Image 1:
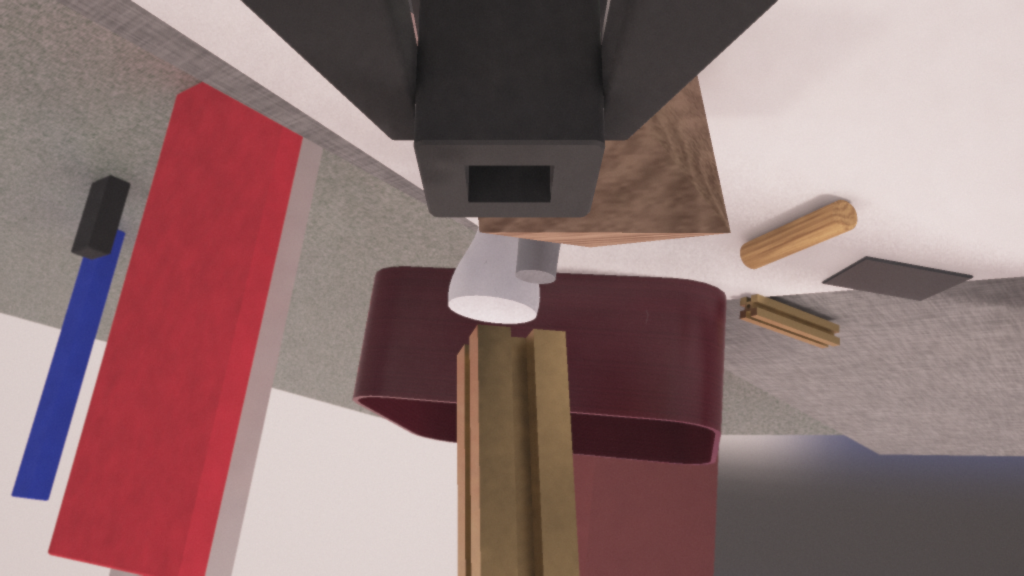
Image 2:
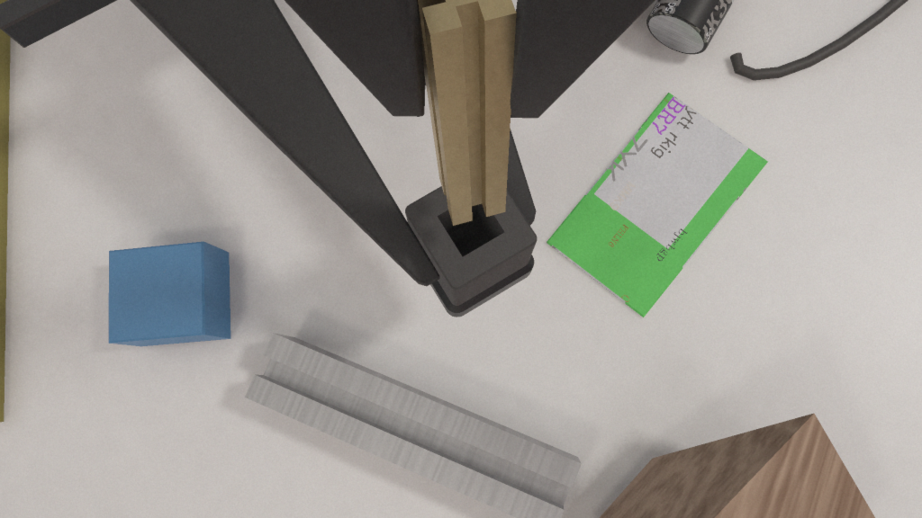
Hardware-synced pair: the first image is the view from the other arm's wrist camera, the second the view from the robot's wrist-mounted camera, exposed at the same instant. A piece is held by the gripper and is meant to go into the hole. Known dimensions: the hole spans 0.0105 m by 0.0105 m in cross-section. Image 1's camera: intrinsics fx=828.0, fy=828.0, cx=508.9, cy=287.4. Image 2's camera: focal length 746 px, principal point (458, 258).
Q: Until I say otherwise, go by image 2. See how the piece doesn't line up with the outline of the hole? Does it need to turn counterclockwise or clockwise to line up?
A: counterclockwise

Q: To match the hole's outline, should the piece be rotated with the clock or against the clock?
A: against

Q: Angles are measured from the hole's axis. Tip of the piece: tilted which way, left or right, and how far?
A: 2° to the right

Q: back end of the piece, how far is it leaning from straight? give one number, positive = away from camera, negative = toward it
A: +6°

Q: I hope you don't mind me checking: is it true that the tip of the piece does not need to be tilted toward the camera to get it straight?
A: Yes

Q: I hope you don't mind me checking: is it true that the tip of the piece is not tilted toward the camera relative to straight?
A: No

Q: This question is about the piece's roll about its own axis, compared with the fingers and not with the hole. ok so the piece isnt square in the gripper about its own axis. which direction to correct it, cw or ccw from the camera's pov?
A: cw

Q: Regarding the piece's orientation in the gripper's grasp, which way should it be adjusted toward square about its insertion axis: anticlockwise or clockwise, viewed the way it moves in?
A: Clockwise
